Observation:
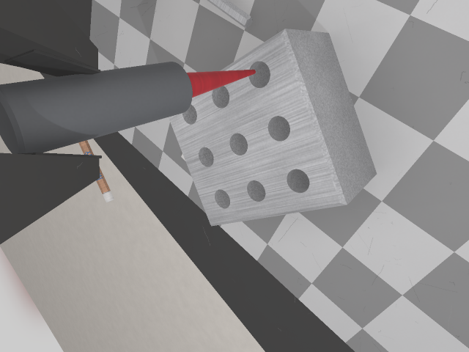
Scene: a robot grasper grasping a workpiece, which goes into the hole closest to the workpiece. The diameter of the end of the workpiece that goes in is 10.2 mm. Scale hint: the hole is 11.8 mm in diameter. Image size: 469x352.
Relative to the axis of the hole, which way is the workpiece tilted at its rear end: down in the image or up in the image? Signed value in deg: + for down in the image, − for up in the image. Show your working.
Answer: Tip at (253, 71)
50 mm back along its center line: (166, 90)
If it were straight, that would be at (170, 79)
The difference has a component of 10.4 px down in the image
At about 3.05 px/mm, that's 10.4 / 3.05 = 3.4 mm
Its rear end leans asin(3.4 / 50) = 4° that way, so its tip points up in the image
Answer: 4
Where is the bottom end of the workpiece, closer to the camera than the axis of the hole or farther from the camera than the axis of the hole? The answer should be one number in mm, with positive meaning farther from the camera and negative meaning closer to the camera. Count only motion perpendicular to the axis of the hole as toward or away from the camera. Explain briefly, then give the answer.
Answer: Tip at (253, 71), hole at (259, 74)
Gap along the axis ≈ 1.0 mm
Pushed straight in, it lands at (255, 71)
Its miss has a component of 3.9 px farther from the camera
Scale that way ≈ 1.82 px/mm
Offset = 3.9 / 1.82 = 2.1 mm
Answer: 2.1
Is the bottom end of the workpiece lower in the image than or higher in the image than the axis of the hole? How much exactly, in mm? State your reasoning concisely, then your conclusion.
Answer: Tip at (253, 71), hole at (259, 74)
Gap along the axis ≈ 1.0 mm
Pushed straight in, it lands at (255, 71)
Its miss has a component of 3.6 px up in the image
Scale that way ≈ 2.3 px/mm
Offset = 3.6 / 2.3 = 1.6 mm
Answer: Higher, 1.6 mm
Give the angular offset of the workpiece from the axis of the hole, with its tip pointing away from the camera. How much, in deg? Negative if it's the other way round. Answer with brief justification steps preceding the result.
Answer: If it were straight, the workpiece would be seen about 35° from end-on
It's seen about 38° from end-on
Its rear end leans 38 - 35 = 3° farther from the camera, so its tip points closer to the camera
Answer: -3
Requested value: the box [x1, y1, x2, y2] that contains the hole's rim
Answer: [248, 61, 270, 88]
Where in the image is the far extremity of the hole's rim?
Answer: (248, 75)
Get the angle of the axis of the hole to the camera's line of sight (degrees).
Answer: 34°
